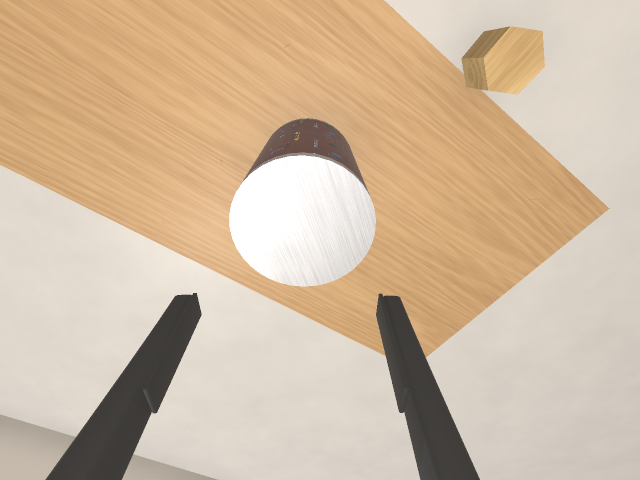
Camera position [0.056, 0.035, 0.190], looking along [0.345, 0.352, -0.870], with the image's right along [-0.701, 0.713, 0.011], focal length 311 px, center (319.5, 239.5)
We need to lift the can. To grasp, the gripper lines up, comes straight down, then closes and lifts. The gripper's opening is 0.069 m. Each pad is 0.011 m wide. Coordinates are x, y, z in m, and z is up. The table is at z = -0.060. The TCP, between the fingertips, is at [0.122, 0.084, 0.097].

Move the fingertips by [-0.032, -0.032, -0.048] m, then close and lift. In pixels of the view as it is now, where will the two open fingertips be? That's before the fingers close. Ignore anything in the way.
[213, 154] and [366, 156]

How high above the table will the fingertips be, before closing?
0.109 m

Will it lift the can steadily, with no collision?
No
